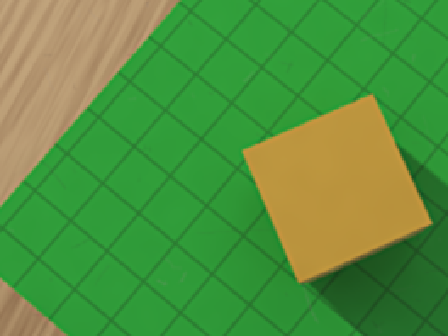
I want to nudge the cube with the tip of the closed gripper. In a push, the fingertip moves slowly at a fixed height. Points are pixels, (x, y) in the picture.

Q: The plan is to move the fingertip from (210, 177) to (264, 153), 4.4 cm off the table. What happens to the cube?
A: It slides, and turns clockwise by about 25° (seen from above).
